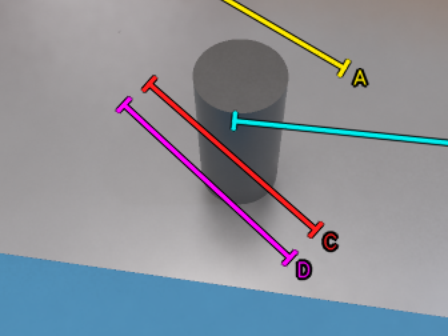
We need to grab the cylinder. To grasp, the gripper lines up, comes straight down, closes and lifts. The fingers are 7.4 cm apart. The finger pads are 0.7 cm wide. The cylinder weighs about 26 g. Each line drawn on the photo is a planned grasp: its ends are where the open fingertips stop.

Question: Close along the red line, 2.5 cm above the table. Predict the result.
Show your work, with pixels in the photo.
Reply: Open fingertips: (149, 83) and (315, 229)
Way in: clear.
The fingers overlap it by 2.8 cm from their tips.
Width at the pads: 2.3 cm
Once gripped, the pads press on it about 25° from head-on.
Weight: about 26 g
Center of mass: (239, 128), 0.9 cm horizontally from the middle of where it's gripped
The pads can hold that.
Answer: It's held firmly, and lifts cleanly.
